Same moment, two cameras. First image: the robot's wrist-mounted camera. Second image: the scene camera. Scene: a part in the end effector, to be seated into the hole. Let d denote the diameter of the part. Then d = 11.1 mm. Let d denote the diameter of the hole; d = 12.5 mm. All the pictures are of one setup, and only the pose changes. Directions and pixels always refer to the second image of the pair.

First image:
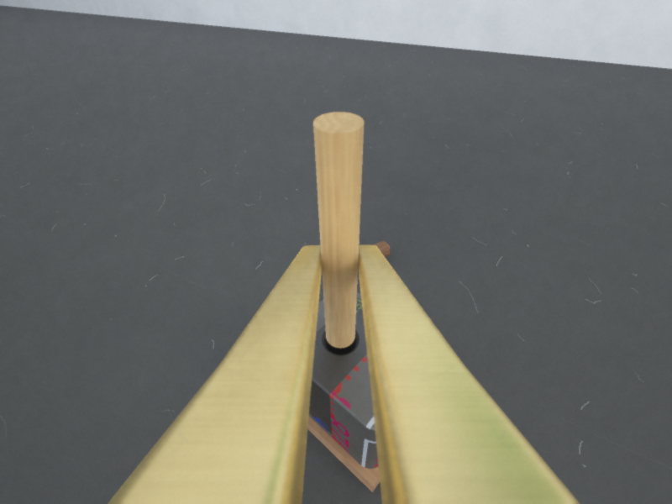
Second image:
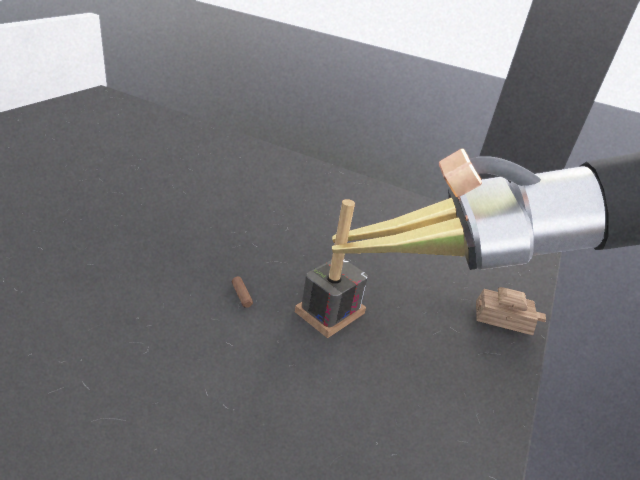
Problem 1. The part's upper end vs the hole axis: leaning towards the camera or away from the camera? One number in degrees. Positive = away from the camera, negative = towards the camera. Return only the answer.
0

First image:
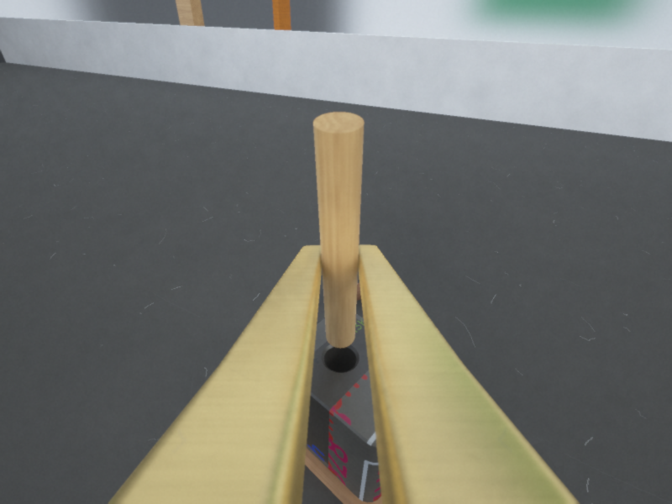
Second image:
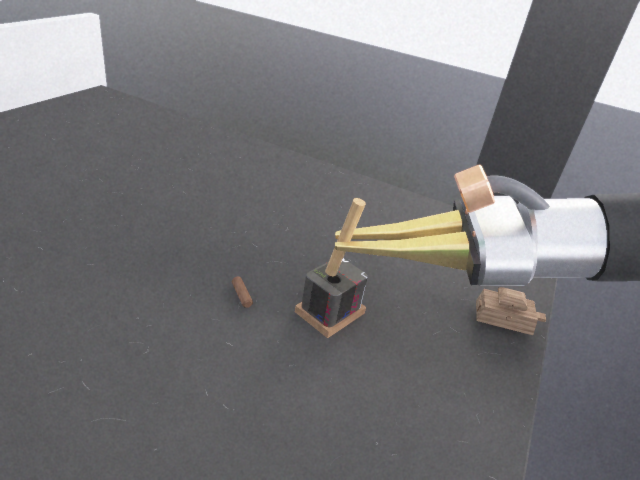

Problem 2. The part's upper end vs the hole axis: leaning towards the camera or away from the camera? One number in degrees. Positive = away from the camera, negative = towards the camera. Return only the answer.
-1

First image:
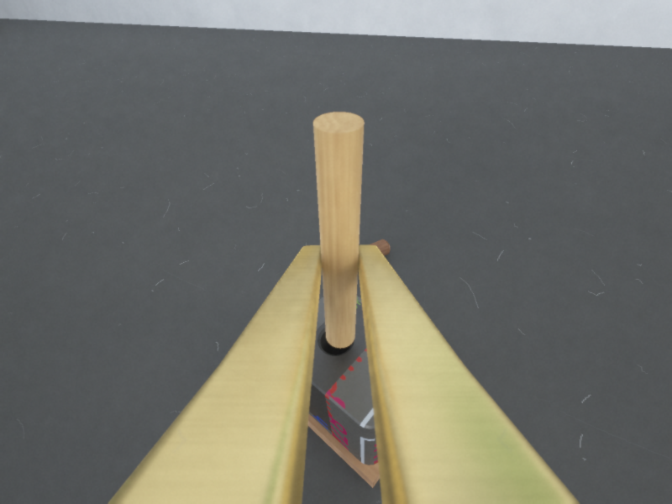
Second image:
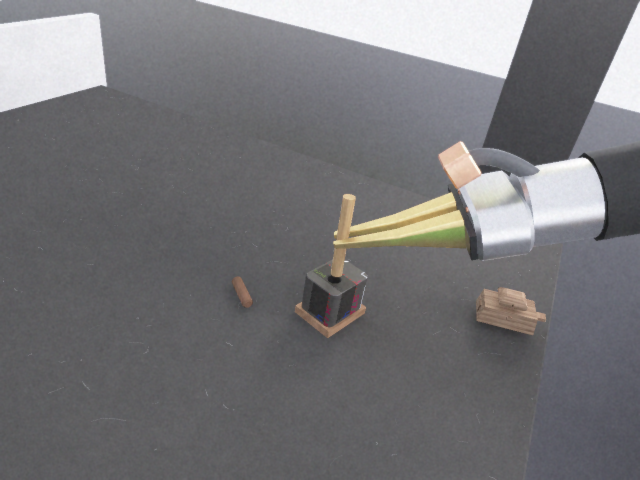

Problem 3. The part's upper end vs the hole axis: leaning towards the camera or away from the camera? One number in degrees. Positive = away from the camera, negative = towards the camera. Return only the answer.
3

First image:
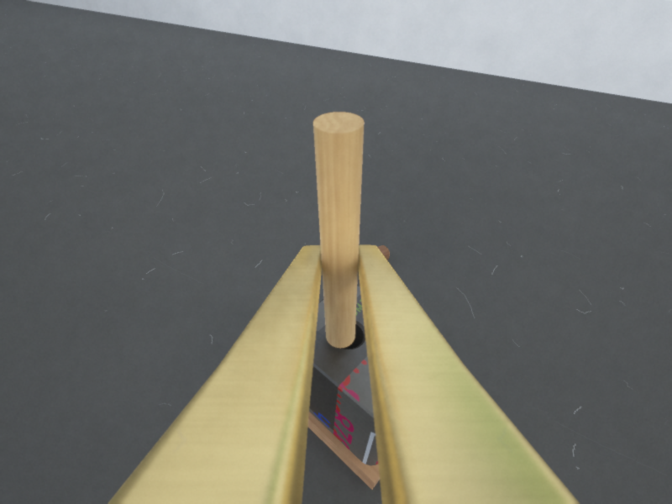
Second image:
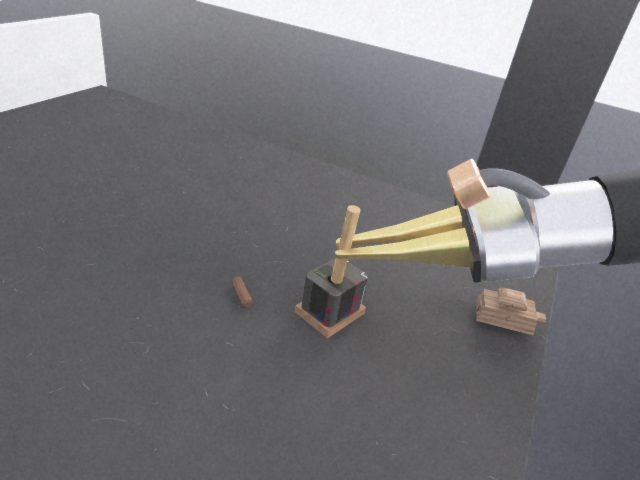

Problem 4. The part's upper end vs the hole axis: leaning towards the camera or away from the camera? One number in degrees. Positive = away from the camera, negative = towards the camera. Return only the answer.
-3
